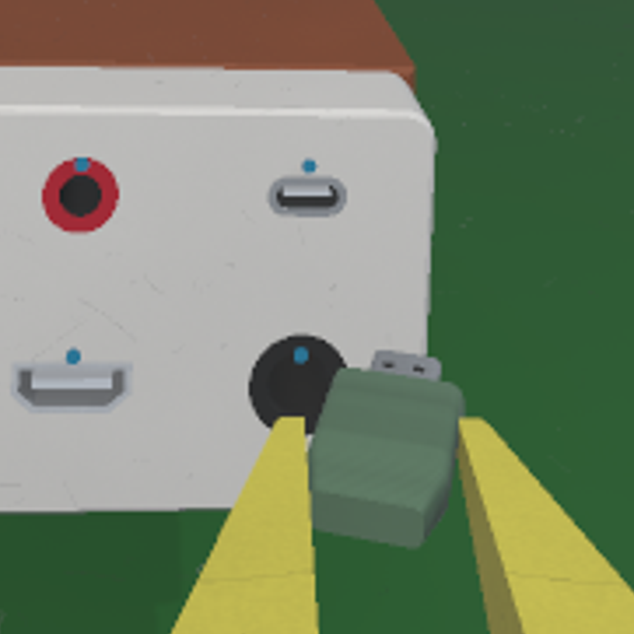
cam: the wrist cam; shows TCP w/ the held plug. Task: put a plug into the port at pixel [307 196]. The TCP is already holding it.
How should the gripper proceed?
Tilt the plug's tail end 18.9° to the right and 6.9° further from the camera, pivoting on its tip. Roll it 2.1° clockwise, as seen from its tail end. Move the plug 5.5 mm to the left and 11.6 mm nearer to the camera. Then slide it straight in.
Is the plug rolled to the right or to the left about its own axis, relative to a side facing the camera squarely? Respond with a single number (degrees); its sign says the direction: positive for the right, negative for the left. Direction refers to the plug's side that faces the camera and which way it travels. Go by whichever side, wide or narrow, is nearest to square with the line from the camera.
-14.2
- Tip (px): [407, 362]
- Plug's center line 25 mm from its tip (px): [372, 494]
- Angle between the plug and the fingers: 14.6°
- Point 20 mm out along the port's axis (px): [328, 266]
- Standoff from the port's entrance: 25.7 mm
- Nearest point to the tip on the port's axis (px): [334, 289]
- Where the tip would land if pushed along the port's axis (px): [370, 259]
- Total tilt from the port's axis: 20.1°
